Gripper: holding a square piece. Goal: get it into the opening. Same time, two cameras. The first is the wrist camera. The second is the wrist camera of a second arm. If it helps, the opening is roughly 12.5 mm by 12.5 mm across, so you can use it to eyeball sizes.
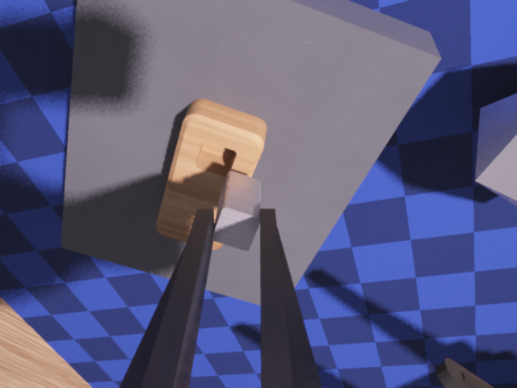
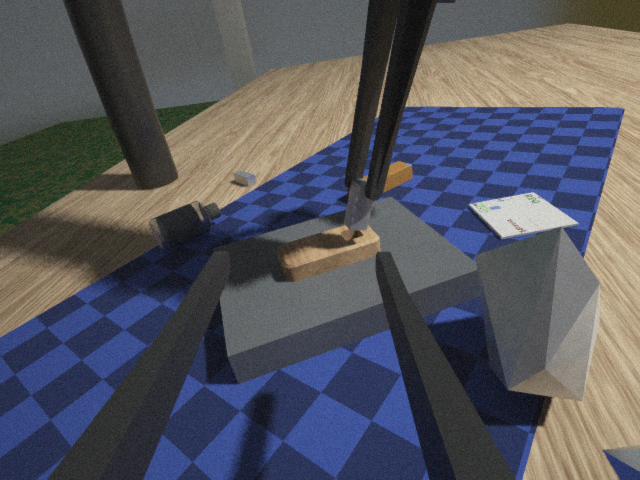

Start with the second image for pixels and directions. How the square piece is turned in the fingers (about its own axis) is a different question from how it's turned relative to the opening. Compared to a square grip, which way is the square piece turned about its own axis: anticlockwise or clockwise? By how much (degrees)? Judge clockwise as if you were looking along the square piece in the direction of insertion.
clockwise, 20 deg

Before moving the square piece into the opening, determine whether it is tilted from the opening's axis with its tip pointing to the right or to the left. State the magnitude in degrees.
left, 17 deg

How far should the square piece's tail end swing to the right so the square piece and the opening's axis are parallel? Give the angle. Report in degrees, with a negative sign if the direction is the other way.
-17

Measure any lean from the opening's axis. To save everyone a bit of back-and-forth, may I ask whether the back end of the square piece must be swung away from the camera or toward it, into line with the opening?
Toward

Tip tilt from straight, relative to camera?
5° toward the camera.

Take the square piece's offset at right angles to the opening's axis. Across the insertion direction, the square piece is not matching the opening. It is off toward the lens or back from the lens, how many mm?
Toward the lens, 10.2 mm.

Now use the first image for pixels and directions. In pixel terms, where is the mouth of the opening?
(215,159)

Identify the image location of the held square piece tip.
(239,189)

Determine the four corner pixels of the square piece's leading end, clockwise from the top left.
(229,169), (261,180), (250,209), (218,199)

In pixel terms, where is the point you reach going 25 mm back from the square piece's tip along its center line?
(236,224)

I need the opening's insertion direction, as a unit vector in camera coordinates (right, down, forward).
[0.11, -0.65, 0.75]

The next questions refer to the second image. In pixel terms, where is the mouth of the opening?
(351,233)

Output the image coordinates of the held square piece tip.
(355,226)

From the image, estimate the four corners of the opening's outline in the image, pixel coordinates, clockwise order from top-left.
(339,232), (356,227), (364,235), (345,241)

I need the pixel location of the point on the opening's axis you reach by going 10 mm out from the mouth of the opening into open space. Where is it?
(349,220)

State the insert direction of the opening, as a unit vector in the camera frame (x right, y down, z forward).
[0.15, 0.84, 0.52]

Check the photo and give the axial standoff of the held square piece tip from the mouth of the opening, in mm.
11.0 mm

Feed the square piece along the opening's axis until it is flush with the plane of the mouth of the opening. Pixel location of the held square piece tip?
(357,241)

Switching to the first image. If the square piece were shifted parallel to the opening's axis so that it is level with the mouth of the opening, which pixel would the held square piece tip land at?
(243,170)

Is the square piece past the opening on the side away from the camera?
Yes

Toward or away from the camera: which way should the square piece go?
Toward the camera
